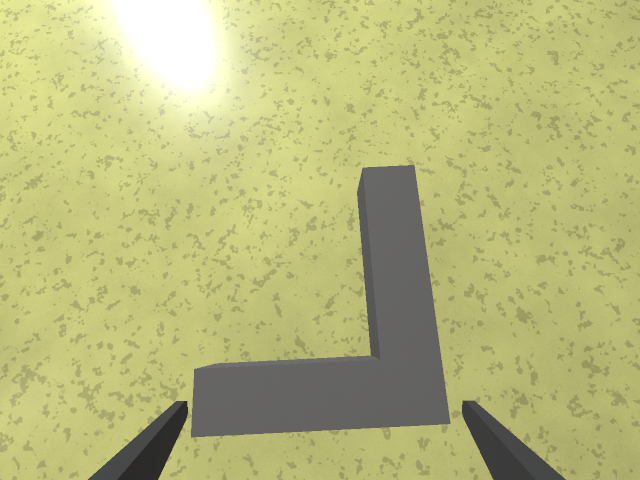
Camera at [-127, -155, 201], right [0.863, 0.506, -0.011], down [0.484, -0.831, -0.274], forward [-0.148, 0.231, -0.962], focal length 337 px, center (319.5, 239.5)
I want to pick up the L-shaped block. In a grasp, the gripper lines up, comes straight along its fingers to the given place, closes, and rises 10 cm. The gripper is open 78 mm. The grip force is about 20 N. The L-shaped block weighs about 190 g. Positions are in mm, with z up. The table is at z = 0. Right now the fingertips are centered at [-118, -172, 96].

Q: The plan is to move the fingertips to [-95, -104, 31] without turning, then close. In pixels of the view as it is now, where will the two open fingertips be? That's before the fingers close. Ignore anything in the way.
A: [351, 280] and [505, 279]

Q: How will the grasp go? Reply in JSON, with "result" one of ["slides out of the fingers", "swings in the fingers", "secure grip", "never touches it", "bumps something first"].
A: {"result": "secure grip"}

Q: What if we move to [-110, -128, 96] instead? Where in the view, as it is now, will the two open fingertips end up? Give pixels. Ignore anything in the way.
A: [289, 288] and [541, 287]

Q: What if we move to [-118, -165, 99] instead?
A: [197, 386] and [475, 386]

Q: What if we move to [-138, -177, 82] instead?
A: [145, 380] and [380, 379]

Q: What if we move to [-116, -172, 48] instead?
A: [234, 385] and [419, 384]

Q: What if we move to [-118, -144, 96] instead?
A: [241, 321] and [499, 320]

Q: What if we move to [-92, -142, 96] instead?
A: [317, 360] and [584, 359]

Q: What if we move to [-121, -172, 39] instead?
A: [231, 377] and [404, 376]
